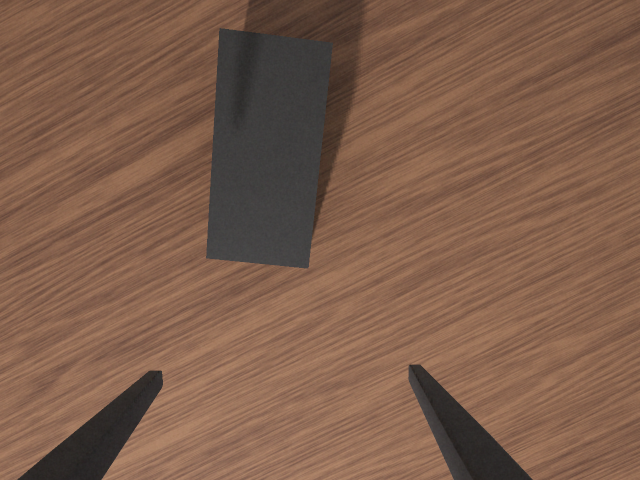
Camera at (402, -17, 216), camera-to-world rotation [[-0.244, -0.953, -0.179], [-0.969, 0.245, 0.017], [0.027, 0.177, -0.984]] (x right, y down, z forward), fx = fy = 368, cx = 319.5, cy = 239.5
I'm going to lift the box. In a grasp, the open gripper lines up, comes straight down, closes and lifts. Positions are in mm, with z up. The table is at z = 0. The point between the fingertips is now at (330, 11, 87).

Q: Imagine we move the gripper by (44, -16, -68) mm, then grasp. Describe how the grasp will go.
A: It's held firmly, and lifts cleanly.

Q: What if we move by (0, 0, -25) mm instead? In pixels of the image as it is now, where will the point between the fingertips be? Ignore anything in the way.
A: (290, 345)

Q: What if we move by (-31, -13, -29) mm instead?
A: (334, 394)

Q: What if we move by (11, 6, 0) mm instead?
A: (264, 353)

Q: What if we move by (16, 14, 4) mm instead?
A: (236, 351)

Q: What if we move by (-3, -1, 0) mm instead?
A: (291, 380)

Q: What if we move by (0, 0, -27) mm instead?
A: (290, 342)

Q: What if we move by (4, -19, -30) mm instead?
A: (328, 322)

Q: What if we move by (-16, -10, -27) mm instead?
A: (319, 369)
